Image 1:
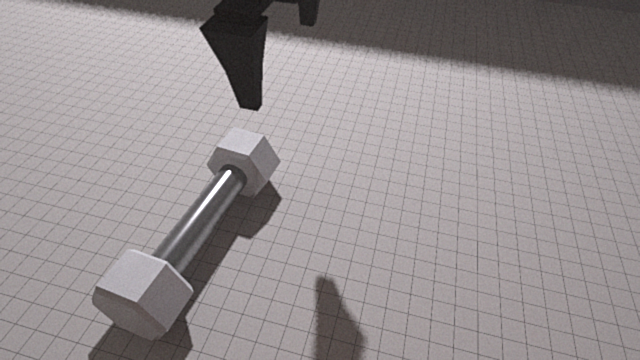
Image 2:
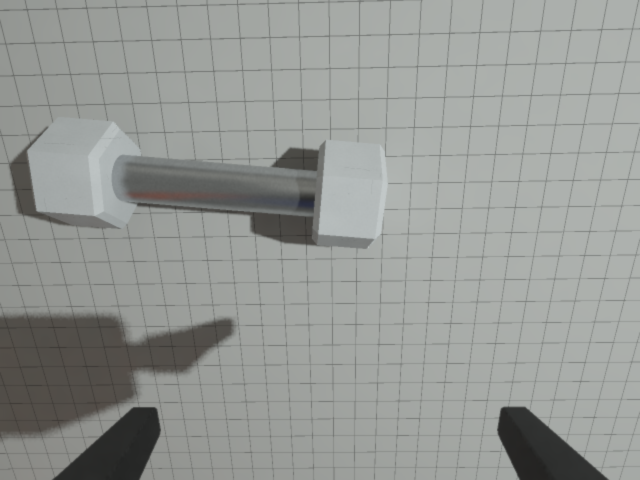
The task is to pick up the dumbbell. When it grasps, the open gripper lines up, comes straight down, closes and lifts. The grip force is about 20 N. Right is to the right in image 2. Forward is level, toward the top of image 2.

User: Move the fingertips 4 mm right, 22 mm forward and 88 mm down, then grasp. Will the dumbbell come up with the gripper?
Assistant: No

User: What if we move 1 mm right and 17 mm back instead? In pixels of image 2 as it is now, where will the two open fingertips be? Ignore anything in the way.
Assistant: [168, 462] and [492, 463]

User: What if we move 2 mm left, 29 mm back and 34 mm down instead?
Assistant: [198, 411] and [448, 411]
